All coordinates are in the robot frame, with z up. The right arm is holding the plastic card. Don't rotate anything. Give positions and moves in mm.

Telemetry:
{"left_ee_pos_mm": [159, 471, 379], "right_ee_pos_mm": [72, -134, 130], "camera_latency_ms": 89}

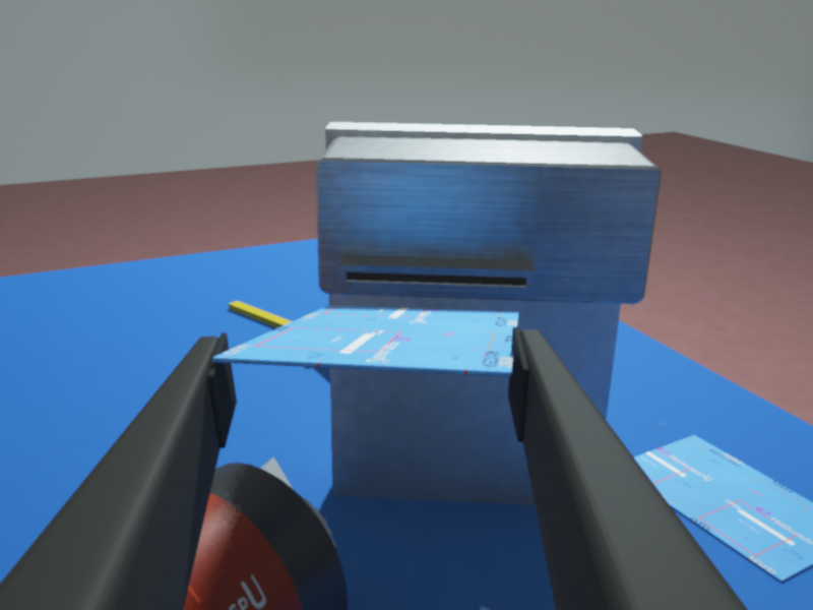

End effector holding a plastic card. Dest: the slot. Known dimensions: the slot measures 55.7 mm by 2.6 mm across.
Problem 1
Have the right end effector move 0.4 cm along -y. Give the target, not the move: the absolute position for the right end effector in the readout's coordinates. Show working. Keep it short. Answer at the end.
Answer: Now at [72, -134, 130]
Move by [0, -4, 0]
x: 72 + 0 = 72
y: -134 - 4 = -138
z: 130 + 0 = 130
=> [72, -138, 130]
